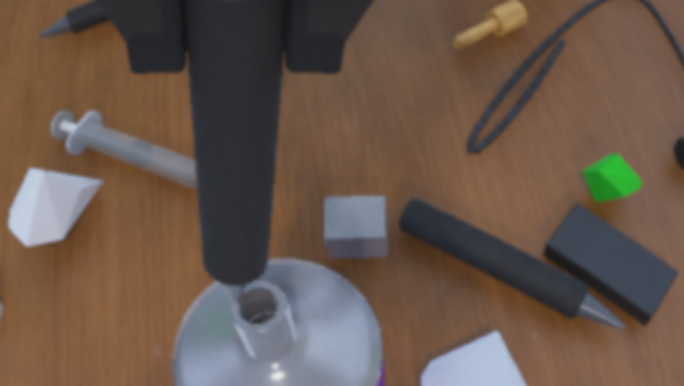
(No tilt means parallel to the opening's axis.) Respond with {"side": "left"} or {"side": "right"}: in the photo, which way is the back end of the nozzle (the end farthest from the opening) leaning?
{"side": "right"}

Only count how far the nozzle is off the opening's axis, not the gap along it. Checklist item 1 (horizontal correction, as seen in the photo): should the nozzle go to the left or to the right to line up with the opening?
Right
